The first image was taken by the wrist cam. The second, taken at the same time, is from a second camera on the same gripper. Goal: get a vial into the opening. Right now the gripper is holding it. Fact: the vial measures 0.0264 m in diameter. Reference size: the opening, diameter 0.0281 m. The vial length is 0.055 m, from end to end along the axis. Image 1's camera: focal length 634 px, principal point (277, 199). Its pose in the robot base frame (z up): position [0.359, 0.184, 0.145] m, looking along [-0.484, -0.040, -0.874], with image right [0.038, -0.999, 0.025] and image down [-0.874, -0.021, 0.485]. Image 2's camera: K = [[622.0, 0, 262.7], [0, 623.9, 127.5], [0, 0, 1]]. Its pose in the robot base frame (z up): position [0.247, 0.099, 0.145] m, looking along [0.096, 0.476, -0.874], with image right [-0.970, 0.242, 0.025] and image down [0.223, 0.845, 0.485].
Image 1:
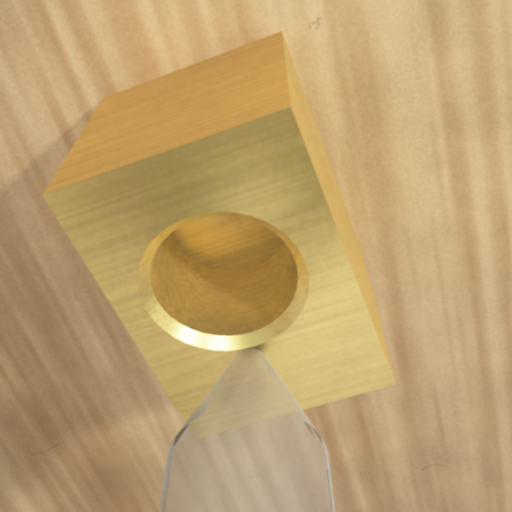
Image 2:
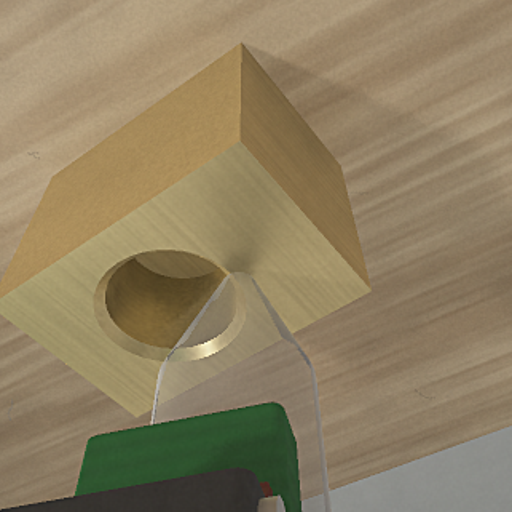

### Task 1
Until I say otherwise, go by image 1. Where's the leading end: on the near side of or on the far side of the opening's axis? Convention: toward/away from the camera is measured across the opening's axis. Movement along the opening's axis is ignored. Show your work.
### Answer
Image 1: leading end at (250, 361), opening at (223, 285)
Image 2: leading end at (239, 284), opening at (170, 309)
Let g be the gap along the axis, d the offset away from image 1's camera, and s the offset to the right in image 1
s ≈ 5.7 mm
In image 1 it looks 14.4 mm out along the axis: 0.6 g + 0.8 d - 0.03 s = 14.4
In image 2 it looks -6.1 mm out along the axis: 0.71 g - 0.27 d - 0.65 s = -6.1
Solving: g = 2.8 mm, d = 16.1 mm
So: Far side
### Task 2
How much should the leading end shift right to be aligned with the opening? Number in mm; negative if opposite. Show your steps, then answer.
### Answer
Leading end at (250, 361), opening at (223, 285)
Gap along the axis ≈ 2.7 mm
Pushed straight in, it lands at (250, 352)
Its miss has a component of 29.6 px right
Scale that way ≈ 5.17 px/mm
Offset = 29.6 / 5.17 = 5.7 mm
So: -5.7
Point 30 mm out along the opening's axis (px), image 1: (213, 409)
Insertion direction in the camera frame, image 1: [-0.02, -0.49, 0.87]
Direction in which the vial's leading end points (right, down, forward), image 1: [-0.02, -0.48, 0.88]
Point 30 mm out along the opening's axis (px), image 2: (151, 441)
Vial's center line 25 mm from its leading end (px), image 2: (237, 391)
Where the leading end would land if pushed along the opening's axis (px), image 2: (239, 275)
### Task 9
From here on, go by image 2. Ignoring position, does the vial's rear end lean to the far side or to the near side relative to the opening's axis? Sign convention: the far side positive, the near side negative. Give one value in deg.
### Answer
0
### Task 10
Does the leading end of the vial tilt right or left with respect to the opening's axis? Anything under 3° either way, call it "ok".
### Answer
ok
